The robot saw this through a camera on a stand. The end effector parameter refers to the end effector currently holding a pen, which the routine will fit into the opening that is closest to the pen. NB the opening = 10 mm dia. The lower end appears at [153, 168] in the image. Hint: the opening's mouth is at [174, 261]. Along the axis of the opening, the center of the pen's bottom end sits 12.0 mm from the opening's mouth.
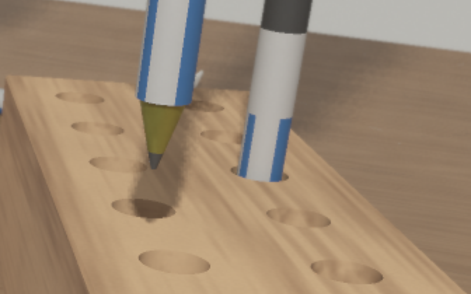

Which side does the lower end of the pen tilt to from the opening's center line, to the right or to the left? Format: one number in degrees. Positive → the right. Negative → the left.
0
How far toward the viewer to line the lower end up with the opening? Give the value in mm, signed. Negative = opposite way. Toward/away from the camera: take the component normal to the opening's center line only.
3.3
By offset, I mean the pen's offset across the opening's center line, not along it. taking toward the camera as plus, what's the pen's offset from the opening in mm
-3.3 mm
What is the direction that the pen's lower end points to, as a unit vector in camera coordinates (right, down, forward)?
[-0.08, 0.92, 0.39]
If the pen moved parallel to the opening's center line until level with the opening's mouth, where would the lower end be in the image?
[142, 250]
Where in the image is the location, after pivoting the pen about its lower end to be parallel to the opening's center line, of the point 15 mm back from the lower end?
[168, 61]
